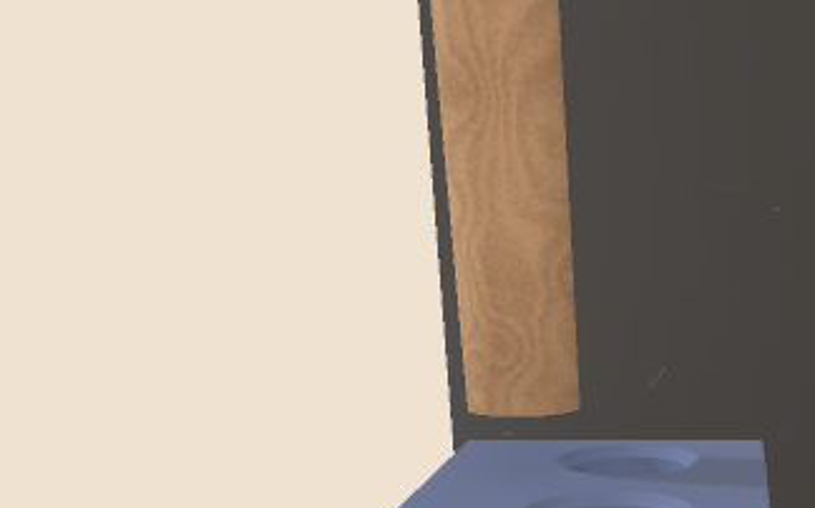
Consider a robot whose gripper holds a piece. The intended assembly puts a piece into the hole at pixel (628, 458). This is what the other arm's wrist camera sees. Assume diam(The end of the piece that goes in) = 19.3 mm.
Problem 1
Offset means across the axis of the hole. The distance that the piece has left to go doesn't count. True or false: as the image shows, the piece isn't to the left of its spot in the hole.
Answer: False

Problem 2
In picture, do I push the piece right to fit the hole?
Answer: Yes

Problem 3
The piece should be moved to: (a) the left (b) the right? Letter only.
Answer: b
